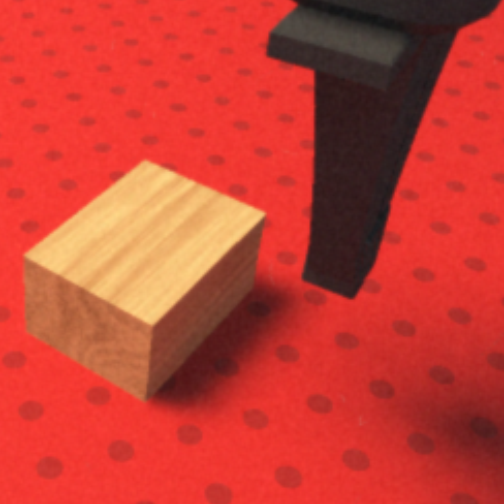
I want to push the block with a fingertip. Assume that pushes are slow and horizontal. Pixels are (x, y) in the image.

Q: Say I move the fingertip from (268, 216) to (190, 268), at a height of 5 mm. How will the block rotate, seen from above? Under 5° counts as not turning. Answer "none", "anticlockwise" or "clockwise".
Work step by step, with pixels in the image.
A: In the image, it goes mostly left.
The center of mass is at (145, 272). Projected to the push's height, it's at (143, 298).
The push's line passes through the center of mass.
Pushing left, through the center of mass, slides it with almost no turn.
Answer: none
